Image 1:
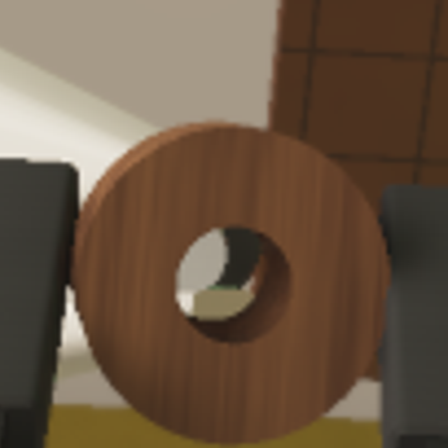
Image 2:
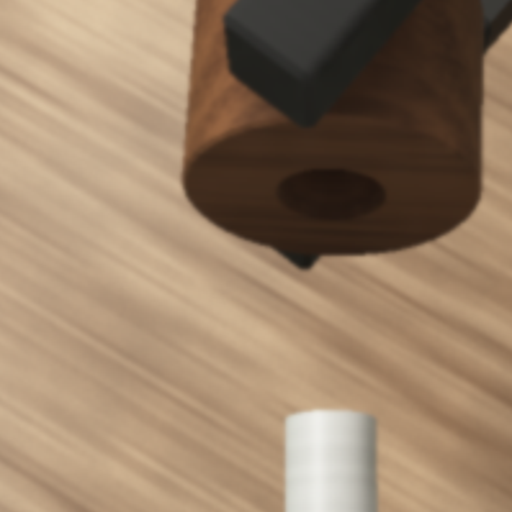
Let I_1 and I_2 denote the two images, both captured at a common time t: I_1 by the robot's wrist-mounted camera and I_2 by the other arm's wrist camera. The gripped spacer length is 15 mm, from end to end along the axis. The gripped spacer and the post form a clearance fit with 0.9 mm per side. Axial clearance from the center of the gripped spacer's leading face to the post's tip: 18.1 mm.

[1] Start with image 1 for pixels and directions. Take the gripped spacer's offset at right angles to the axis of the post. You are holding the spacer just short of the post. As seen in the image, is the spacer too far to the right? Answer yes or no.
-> Yes

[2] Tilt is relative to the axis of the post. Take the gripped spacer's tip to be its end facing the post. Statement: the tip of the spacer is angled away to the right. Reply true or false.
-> false

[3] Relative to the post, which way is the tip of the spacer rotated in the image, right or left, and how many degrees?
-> Left, 6 degrees

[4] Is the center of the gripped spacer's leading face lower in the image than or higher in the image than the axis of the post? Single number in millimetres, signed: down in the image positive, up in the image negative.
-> 0

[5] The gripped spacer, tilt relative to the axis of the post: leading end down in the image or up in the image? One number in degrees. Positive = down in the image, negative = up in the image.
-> -3

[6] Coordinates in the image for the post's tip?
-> (188, 254)

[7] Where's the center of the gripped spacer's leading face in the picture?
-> (212, 265)

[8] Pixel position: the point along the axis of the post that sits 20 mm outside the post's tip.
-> (184, 263)

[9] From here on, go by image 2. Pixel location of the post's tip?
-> (331, 420)

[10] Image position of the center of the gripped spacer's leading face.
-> (331, 194)

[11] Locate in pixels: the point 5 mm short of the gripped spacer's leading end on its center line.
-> (333, 136)

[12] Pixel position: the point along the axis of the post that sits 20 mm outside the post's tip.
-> (330, 160)

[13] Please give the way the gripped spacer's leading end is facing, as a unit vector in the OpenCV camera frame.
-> [-0.05, 0.95, -0.29]

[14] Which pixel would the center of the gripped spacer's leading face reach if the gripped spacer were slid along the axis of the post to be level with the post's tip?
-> (332, 426)

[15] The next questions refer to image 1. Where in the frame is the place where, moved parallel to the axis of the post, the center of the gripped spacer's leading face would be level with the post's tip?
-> (213, 257)
